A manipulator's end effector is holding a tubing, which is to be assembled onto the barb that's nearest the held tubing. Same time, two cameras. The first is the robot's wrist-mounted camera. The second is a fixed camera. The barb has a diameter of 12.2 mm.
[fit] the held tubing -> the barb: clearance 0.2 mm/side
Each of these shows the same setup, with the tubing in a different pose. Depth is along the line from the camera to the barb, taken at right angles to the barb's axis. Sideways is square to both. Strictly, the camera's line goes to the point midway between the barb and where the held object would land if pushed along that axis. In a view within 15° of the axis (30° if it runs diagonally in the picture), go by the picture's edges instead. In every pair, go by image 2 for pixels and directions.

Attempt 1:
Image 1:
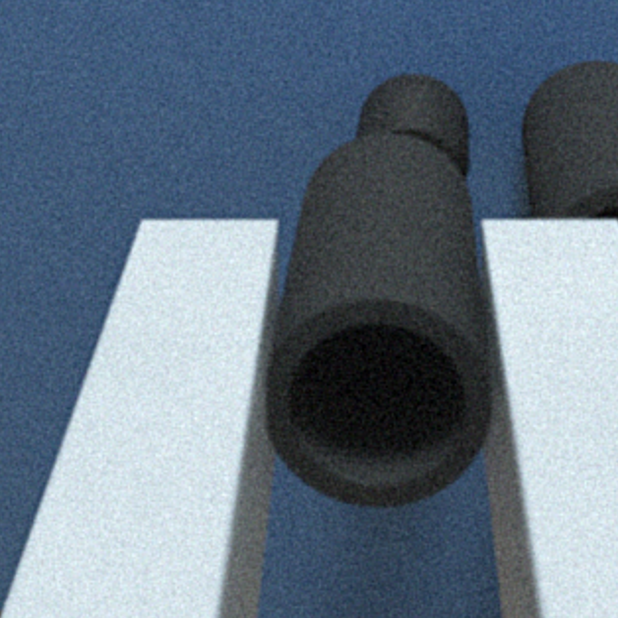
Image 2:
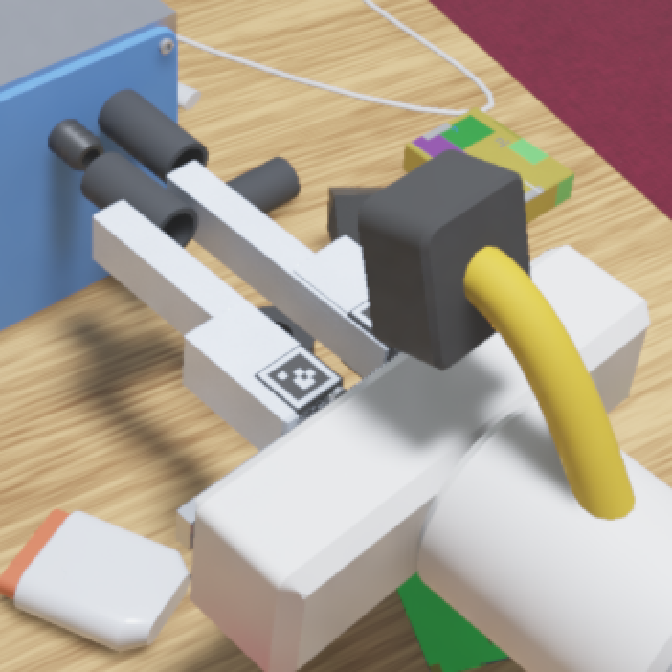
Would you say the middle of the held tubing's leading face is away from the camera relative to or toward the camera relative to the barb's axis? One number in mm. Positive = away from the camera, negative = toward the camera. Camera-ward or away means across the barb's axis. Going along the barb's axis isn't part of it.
-0.5

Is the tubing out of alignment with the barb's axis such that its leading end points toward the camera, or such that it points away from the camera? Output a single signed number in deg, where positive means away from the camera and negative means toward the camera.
0

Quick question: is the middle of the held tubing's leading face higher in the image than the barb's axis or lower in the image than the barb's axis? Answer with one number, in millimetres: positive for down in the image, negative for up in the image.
1.8
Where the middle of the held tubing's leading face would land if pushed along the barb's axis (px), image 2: [86, 162]
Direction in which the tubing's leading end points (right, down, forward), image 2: [-0.73, -0.44, 0.53]
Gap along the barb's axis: 8.3 mm

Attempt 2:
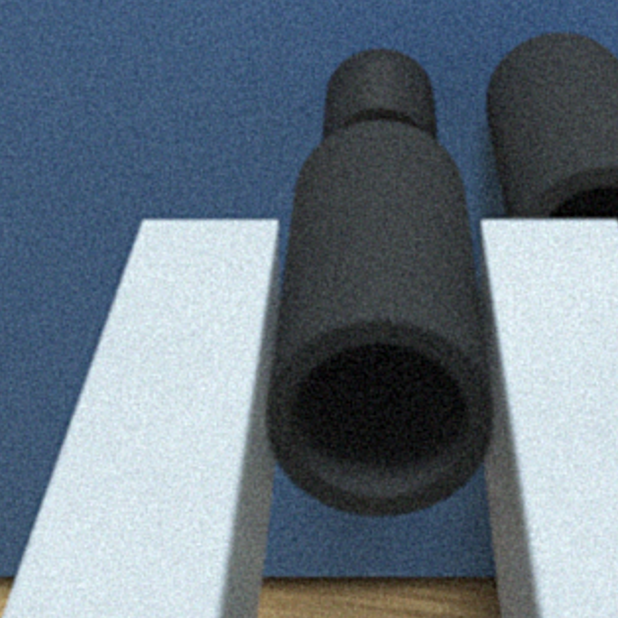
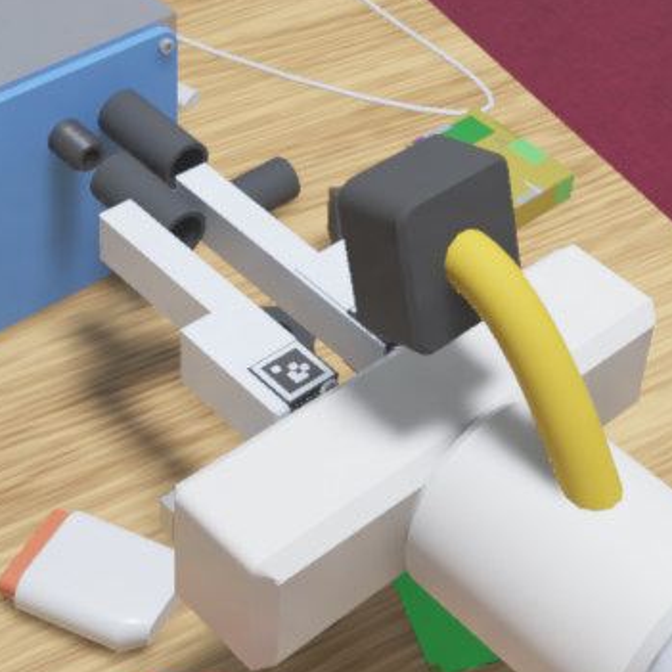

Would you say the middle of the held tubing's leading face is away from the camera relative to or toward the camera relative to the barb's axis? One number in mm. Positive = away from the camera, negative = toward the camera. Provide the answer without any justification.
0.0

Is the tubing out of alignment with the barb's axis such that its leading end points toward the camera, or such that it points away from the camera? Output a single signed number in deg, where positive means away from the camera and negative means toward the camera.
0

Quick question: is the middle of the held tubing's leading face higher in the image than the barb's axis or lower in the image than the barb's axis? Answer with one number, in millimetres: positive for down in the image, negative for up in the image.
0.0
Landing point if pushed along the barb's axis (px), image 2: [90, 158]
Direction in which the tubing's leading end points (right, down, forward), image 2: [-0.70, -0.47, 0.54]
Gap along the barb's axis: 10.7 mm
